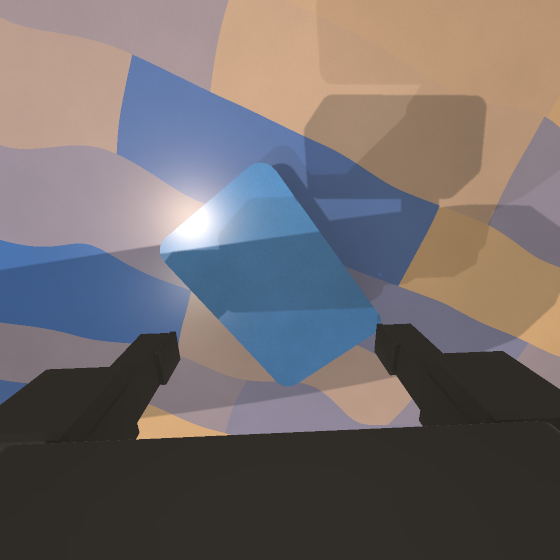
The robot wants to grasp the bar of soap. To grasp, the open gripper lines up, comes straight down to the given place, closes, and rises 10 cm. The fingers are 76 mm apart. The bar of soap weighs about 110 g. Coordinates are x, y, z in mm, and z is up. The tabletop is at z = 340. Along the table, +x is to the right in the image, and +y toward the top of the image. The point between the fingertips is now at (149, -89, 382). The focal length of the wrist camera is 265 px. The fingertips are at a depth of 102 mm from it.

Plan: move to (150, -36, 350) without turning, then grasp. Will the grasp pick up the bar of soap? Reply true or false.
false
